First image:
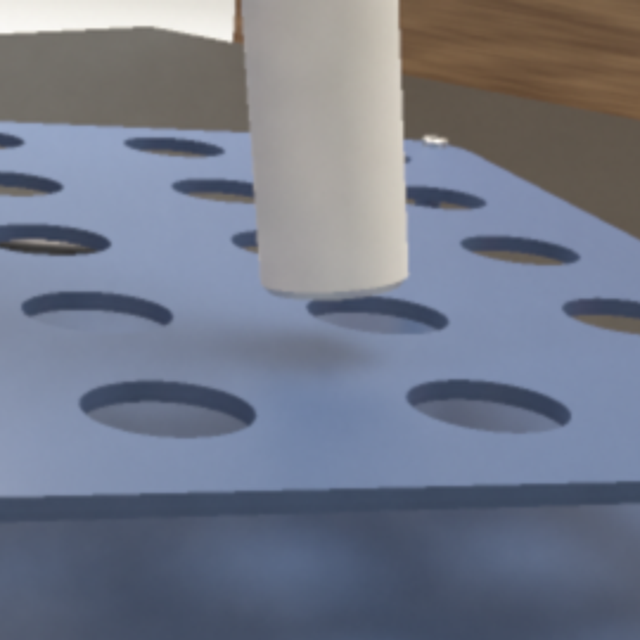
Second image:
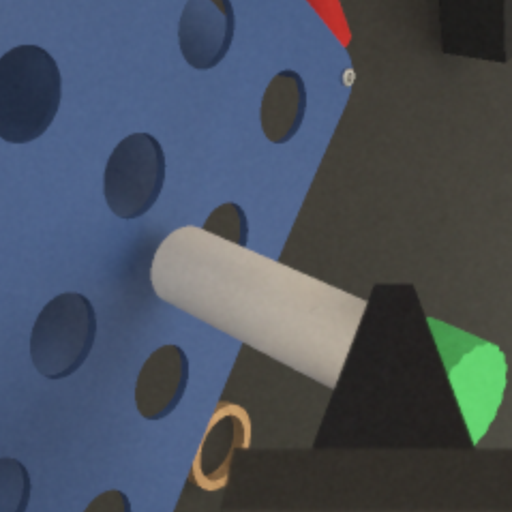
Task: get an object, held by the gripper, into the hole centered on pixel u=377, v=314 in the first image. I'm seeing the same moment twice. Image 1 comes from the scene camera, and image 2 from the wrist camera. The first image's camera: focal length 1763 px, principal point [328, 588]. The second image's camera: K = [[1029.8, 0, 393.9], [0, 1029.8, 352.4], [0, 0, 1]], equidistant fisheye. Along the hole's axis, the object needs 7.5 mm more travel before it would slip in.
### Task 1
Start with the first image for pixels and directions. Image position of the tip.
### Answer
[334, 287]

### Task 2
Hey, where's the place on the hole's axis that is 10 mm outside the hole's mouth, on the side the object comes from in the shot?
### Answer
[386, 234]

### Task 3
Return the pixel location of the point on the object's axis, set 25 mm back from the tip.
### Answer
[322, 57]

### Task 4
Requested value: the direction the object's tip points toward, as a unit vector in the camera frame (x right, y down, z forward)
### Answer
[0.05, 0.94, 0.34]

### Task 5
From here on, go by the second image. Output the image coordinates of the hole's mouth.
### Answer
[135, 175]

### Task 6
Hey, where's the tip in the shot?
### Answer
[180, 263]

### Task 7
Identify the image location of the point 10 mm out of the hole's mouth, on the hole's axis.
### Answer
[170, 184]

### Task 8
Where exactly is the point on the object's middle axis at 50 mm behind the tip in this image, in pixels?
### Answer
[354, 347]

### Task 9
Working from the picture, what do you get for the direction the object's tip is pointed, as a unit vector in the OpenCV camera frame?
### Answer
[-0.75, -0.35, 0.56]

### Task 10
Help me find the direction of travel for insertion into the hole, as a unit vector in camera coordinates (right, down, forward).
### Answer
[-0.85, -0.27, 0.45]

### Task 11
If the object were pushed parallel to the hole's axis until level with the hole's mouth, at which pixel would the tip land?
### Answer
[154, 255]

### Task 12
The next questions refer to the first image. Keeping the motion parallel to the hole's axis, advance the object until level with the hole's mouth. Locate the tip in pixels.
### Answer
[328, 350]

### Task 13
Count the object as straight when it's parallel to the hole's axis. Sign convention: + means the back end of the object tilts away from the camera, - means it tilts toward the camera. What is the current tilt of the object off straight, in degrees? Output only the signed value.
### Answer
+3

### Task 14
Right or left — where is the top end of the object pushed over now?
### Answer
It is pushed over to the left.

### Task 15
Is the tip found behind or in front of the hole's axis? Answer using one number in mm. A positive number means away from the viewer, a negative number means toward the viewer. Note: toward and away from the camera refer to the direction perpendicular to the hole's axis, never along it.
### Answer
-18.7

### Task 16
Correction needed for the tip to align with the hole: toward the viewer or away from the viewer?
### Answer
away

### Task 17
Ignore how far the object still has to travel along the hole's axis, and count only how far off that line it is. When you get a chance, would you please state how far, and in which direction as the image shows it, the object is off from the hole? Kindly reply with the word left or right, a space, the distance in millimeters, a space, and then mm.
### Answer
left 5.4 mm

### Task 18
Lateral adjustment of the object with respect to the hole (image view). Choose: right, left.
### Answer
Right

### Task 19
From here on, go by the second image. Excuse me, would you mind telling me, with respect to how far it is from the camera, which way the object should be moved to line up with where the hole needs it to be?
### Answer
Nearer the camera

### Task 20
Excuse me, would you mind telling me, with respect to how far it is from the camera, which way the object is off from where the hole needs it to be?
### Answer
Too far from the camera
